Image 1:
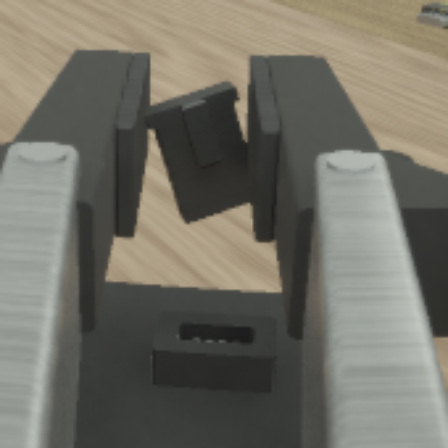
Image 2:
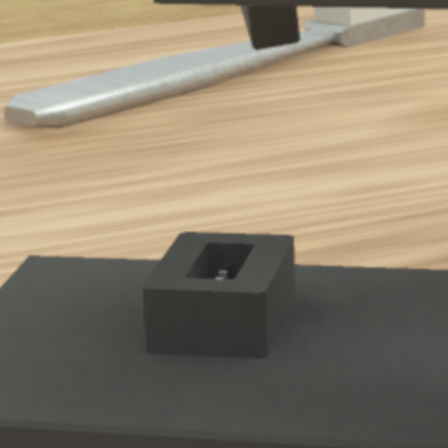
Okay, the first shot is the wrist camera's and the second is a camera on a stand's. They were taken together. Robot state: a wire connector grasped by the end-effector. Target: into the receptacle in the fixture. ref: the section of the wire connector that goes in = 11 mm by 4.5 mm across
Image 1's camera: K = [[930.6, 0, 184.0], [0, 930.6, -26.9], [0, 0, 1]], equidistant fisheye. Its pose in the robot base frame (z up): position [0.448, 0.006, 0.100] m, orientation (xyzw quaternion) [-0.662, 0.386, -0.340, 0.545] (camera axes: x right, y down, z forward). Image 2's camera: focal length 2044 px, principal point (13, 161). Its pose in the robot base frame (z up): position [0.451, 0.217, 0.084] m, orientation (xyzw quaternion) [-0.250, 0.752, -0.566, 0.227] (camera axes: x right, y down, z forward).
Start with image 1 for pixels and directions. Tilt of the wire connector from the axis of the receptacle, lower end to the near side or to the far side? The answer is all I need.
Near side

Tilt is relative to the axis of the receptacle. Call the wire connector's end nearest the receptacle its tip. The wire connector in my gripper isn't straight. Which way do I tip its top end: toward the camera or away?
Toward the camera.

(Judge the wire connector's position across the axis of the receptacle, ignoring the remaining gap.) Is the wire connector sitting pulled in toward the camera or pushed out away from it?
Pulled in toward the camera, 5.4 mm.

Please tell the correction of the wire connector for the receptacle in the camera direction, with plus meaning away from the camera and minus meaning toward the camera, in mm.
+5.4 mm

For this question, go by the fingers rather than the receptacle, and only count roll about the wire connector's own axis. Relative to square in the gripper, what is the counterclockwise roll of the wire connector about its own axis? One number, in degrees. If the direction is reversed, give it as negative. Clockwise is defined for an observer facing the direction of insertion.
12.4

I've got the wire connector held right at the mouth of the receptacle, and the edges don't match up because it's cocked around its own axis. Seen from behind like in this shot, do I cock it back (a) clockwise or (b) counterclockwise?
a

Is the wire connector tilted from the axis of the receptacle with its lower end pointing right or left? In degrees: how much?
Right, 17.9°

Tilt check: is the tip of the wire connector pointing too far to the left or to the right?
right
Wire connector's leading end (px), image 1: (220, 207)
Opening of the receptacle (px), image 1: (216, 333)
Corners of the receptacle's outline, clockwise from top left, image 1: (180, 322), (254, 327), (253, 344), (177, 339)
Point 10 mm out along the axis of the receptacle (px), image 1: (219, 277)
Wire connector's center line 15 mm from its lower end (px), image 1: (190, 106)
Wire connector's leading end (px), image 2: (268, 20)
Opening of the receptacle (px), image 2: (220, 260)
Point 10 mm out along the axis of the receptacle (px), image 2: (217, 162)
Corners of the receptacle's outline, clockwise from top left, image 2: (207, 242), (255, 244), (234, 279), (184, 278)
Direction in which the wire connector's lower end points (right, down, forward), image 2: [0.17, 0.84, 0.52]
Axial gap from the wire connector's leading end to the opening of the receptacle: 23.9 mm
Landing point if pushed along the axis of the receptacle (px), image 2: (275, 262)
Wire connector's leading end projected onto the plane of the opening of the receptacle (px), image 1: (213, 352)

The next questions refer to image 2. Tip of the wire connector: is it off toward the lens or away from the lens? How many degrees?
Away from the lens, 17.4°

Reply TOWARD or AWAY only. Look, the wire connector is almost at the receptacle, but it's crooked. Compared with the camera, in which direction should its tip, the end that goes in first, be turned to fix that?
TOWARD
